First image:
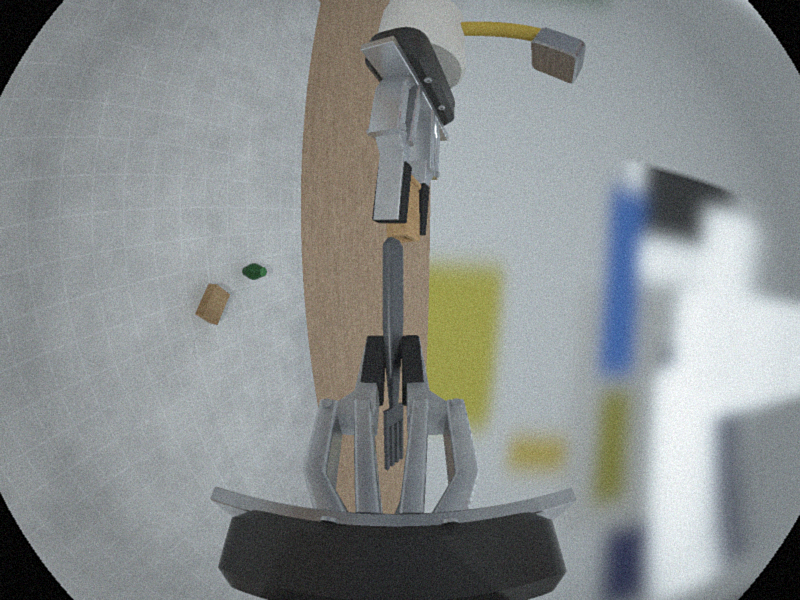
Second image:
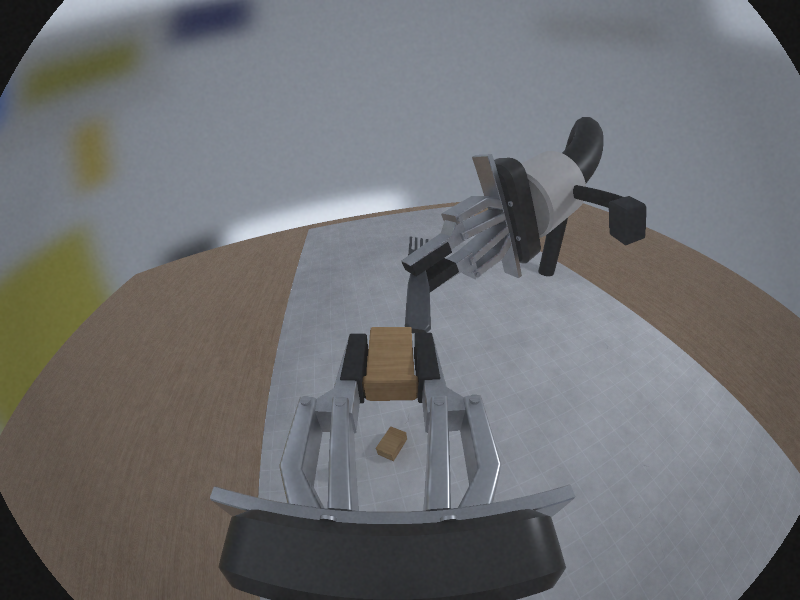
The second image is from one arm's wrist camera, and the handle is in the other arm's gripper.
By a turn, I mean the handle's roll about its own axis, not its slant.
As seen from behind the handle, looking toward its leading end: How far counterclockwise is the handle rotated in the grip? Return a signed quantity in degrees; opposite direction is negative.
30
